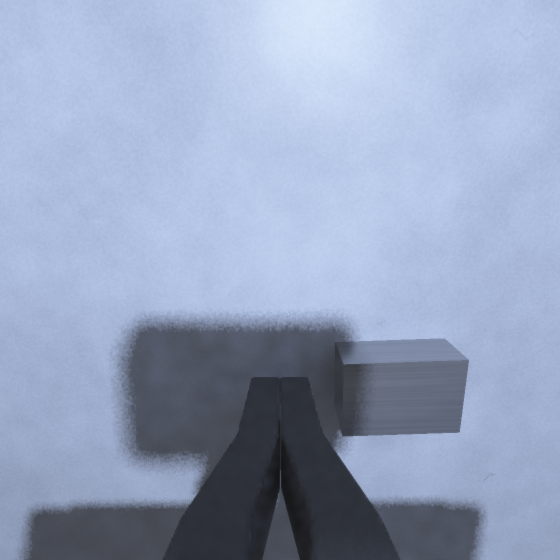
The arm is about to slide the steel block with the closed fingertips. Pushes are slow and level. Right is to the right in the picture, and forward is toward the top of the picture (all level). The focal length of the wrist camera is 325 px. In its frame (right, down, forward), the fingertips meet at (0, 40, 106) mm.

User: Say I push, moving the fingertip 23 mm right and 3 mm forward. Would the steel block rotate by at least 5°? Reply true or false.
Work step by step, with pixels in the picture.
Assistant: The push goes from (279, 404) to (350, 396).
In the picture, it goes mostly right.
The center of mass is at (395, 385). Projected to the push's height, it's at (398, 391).
The push's line passes through the center of mass.
Pushing right, through the center of mass, slides it with almost no turn.
Answer: false

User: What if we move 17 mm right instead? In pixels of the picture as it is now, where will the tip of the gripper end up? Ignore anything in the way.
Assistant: (332, 404)
